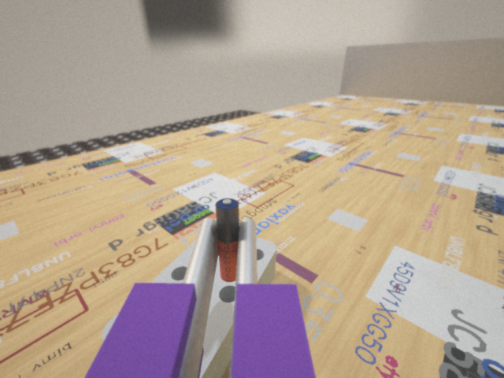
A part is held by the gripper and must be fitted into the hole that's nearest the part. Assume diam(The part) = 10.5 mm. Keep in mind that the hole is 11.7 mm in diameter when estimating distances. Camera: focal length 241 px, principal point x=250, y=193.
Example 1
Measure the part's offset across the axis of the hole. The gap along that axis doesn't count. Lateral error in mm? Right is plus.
1 mm
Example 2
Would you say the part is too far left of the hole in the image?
No
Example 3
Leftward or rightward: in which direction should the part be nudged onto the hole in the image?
Leftward
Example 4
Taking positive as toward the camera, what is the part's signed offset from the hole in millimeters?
+2 mm
